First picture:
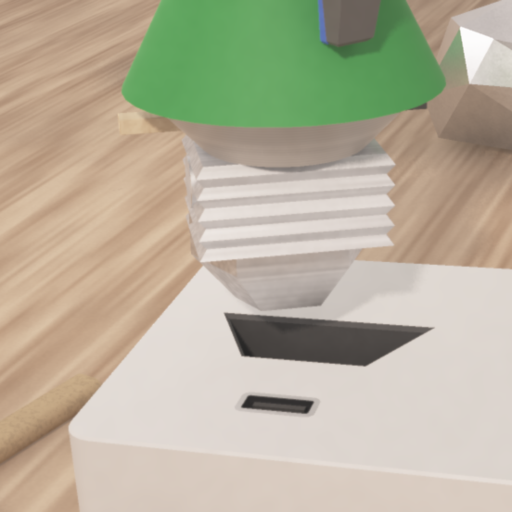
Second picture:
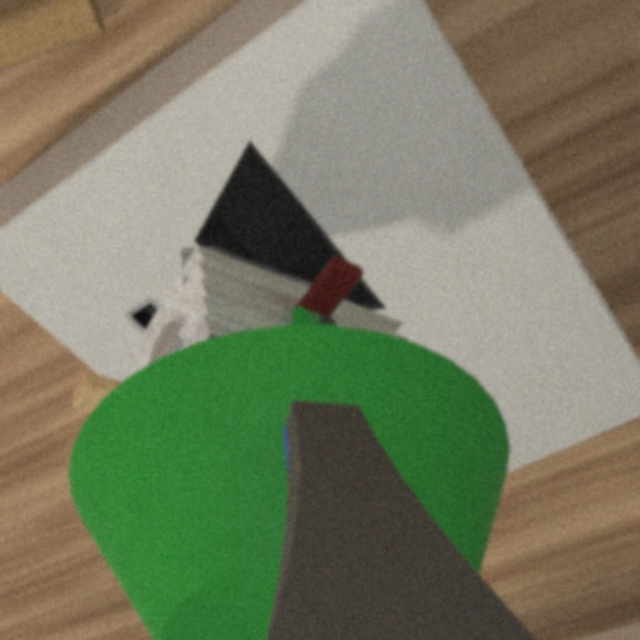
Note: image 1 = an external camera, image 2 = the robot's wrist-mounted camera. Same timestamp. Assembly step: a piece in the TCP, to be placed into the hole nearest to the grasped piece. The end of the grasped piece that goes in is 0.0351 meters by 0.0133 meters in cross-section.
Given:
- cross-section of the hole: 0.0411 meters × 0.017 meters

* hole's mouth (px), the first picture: (315, 339)
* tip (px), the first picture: (287, 300)
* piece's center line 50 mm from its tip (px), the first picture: (282, 43)
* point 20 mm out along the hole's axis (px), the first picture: (310, 245)
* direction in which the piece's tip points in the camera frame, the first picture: [0.03, 0.92, 0.40]
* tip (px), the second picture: (255, 281)
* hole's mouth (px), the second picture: (277, 257)
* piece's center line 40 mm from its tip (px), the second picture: (284, 466)
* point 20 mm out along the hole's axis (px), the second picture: (288, 331)
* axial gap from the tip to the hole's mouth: 9.2 mm
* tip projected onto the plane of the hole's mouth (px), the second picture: (251, 249)
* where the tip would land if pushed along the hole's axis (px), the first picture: (290, 344)

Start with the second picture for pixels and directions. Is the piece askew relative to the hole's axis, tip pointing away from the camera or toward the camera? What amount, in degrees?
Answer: toward, 1 deg

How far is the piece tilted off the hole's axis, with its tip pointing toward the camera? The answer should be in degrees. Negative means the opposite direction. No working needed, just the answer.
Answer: +1

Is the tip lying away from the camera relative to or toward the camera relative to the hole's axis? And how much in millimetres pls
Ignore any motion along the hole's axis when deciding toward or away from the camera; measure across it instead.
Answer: toward, 2.6 mm

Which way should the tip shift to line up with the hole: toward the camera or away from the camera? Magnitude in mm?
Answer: away, 2.6 mm

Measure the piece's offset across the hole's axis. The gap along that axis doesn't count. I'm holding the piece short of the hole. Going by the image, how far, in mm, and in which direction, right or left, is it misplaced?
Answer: 4.3 mm, left

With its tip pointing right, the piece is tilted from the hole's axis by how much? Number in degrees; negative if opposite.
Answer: -1

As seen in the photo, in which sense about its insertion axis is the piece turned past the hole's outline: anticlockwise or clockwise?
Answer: anticlockwise

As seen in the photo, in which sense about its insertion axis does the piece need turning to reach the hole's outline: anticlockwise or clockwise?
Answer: clockwise

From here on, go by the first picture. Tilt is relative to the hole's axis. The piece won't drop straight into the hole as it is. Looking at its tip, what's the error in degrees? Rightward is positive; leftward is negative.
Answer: -2°

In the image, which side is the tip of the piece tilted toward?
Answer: Left
